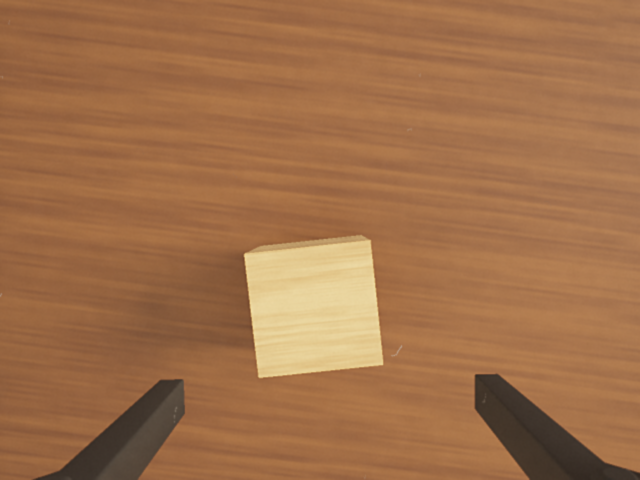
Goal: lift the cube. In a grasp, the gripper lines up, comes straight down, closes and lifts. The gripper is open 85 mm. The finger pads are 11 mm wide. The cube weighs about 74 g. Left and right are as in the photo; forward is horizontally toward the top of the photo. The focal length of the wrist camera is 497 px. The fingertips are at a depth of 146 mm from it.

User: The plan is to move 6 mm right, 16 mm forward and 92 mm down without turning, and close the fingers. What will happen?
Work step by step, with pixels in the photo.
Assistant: Open fingertips: (251, 293) and (429, 290)
Their height above the table: 10 mm
Way in: clear.
The fingers overlap it by 40 mm from their tips.
Width at the pads: 49 mm
Once gripped, the pads press on it head-on.
Weight: about 74 g
Center of mass: (315, 298), 1 mm horizontally from the middle of where it's gripped
The pads can hold that.
Answer: It's held firmly, and lifts cleanly.

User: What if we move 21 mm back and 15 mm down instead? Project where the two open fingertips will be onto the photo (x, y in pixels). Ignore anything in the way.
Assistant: (198, 441) and (459, 437)

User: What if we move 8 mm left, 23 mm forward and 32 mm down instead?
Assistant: (187, 301) and (425, 297)

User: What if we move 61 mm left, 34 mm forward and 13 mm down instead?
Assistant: (1, 276) and (268, 271)
